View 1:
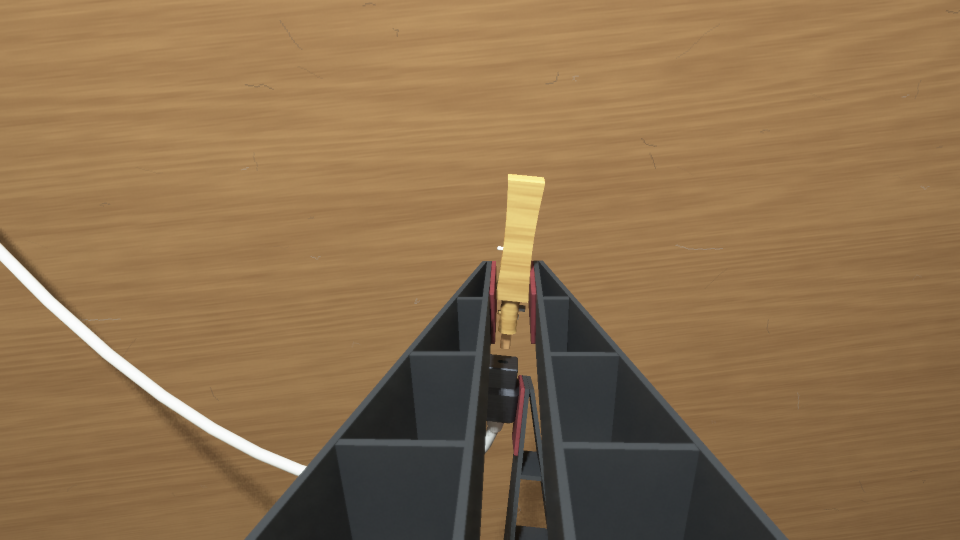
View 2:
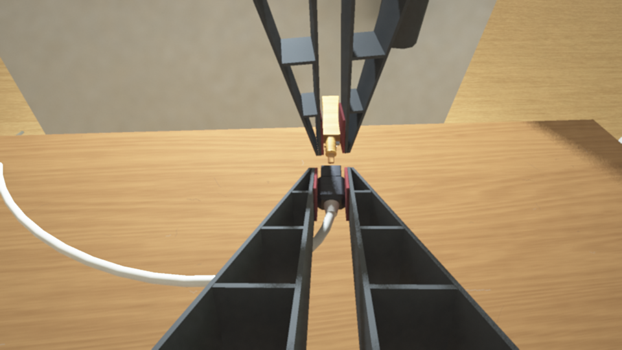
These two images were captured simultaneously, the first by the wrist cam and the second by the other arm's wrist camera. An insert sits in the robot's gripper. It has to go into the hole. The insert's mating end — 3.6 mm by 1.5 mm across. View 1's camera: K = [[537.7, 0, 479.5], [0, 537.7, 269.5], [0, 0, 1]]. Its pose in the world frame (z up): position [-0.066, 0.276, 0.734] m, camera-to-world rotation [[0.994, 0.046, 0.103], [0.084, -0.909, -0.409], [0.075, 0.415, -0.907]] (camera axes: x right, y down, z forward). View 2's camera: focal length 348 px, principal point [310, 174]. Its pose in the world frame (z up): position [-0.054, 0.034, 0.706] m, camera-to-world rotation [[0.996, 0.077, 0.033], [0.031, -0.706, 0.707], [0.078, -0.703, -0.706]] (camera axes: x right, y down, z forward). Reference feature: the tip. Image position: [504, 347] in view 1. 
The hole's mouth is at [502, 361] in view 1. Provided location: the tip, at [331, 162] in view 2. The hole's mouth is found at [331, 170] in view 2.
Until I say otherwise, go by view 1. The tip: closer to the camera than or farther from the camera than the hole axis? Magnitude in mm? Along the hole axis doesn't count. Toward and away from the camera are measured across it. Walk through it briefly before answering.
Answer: View 1: tip at [504, 347], hole at [502, 361]
View 2: tip at [331, 162], hole at [331, 170]
Let g be the gap along the axis, d the offset away from view 1's camera, and s the offset to the right in view 1
s ≈ 0.1 mm
In view 1 it looks 4.8 mm out along the axis: 0.82 g + 0.57 d = 4.8
In view 2 it looks 4.2 mm out along the axis: 0.71 g - 0.7 d + 0.04 s = 4.2
Solving: g = 5.9 mm, d = 0.0 mm
Final answer: 0.0 mm
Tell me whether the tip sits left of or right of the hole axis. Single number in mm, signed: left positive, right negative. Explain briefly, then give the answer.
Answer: Tip at [504, 347], hole at [502, 361]
Gap along the axis ≈ 5.9 mm
Pushed straight in, it lands at [503, 361]
Its miss has a component of 0.2 px right
Scale that way ≈ 2.83 px/mm
Offset = 0.2 / 2.83 = 0.1 mm
Final answer: -0.1
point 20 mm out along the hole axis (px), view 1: [509, 312]
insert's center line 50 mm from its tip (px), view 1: [522, 212]
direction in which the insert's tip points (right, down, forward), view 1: [-0.09, 0.90, 0.43]
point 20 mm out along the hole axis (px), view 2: [330, 146]
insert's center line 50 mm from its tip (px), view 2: [330, 109]
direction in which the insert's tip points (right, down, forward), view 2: [-0.03, 0.72, -0.69]
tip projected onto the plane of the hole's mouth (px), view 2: [331, 170]
